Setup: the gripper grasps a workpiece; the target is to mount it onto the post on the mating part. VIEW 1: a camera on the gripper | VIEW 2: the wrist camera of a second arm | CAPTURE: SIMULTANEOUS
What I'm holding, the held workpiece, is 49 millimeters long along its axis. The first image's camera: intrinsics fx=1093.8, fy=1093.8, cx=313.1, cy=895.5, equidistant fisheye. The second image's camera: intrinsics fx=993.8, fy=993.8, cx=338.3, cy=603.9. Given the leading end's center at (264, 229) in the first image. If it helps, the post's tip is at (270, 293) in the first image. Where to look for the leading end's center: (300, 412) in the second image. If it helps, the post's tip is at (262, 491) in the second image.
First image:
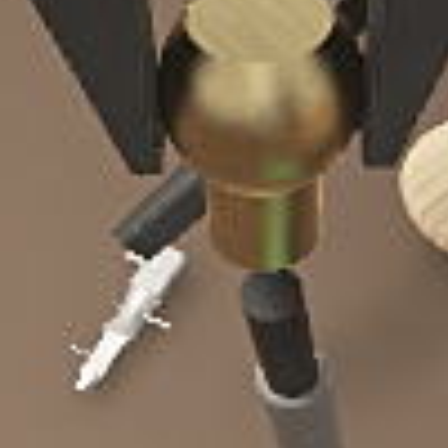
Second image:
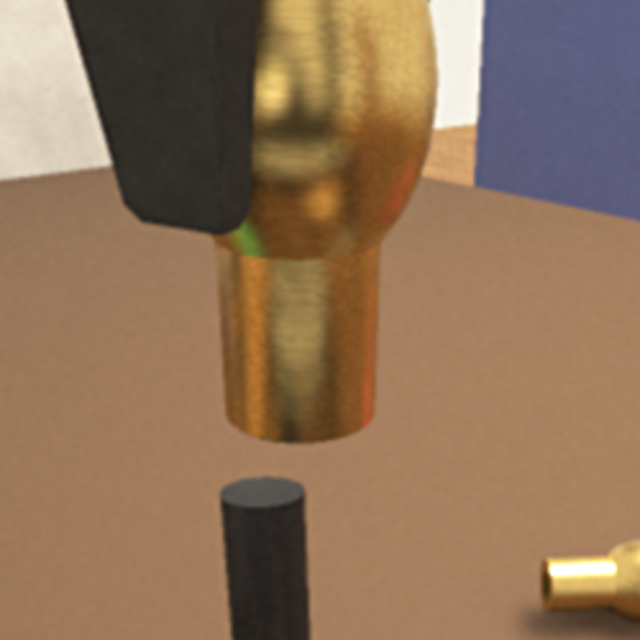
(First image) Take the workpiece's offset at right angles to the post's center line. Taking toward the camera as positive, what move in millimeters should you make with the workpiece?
6 mm
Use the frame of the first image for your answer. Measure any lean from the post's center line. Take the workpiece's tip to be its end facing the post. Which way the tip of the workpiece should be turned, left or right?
It should be turned to the right.
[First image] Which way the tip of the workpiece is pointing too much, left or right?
It points too much to the left.
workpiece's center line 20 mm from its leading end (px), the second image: (298, 240)
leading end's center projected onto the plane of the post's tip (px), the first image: (272, 261)
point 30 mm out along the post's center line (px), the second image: (247, 244)
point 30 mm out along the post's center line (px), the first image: (246, 203)
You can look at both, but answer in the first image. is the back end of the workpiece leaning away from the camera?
yes
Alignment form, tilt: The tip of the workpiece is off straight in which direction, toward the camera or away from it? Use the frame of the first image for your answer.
The tip is off straight by 4° toward the camera.
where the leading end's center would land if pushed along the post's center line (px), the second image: (304, 500)
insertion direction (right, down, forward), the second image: [0.02, 0.89, 0.45]
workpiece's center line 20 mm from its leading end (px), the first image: (262, 152)
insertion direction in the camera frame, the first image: [0.08, -0.07, 0.99]
